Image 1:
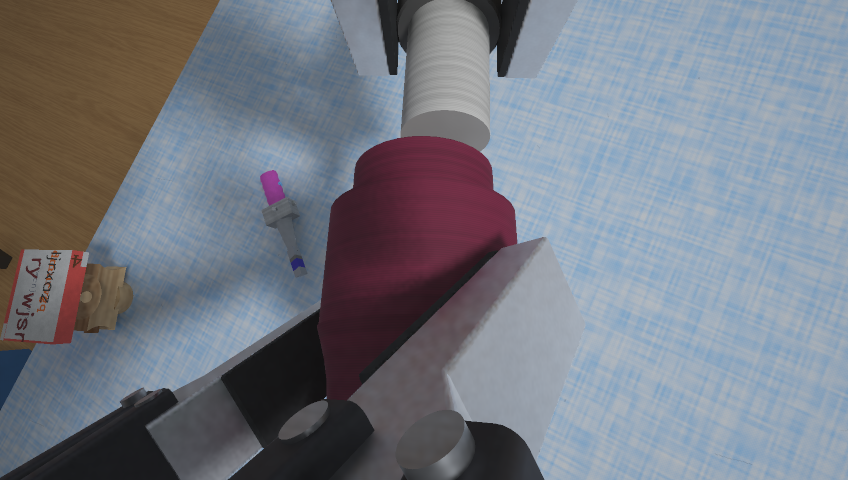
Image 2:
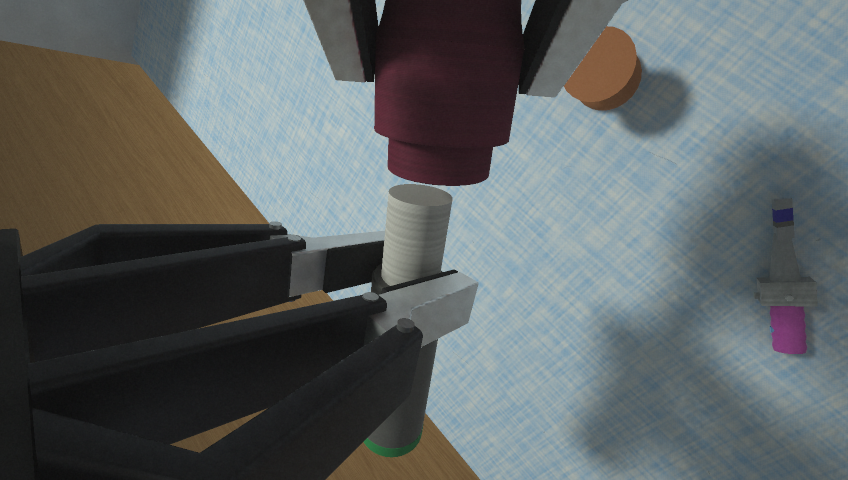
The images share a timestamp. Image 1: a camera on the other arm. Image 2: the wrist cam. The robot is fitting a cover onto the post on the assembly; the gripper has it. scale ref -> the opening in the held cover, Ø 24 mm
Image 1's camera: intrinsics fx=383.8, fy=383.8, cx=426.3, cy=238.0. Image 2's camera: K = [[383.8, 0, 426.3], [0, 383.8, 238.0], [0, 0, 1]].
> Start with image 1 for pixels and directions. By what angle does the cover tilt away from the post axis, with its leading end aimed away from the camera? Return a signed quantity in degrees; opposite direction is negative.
2
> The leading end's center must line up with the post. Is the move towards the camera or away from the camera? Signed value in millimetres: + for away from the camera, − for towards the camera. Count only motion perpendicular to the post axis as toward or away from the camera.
-1.8
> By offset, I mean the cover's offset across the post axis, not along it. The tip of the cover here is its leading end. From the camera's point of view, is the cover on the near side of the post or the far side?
The far side.
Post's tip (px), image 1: (445, 138)
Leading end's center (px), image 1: (423, 175)
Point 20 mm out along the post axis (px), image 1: (442, 209)
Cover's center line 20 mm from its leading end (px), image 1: (422, 249)
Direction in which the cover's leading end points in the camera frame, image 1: [0.01, -0.94, 0.35]
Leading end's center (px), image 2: (438, 170)
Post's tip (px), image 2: (420, 194)
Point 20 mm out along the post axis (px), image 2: (427, 138)
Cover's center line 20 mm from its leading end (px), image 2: (443, 109)
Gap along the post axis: 10.2 mm
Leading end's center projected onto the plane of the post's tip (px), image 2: (434, 198)
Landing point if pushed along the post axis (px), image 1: (425, 141)
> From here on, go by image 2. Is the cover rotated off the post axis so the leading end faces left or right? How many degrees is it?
3° right
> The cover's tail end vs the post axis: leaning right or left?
Left
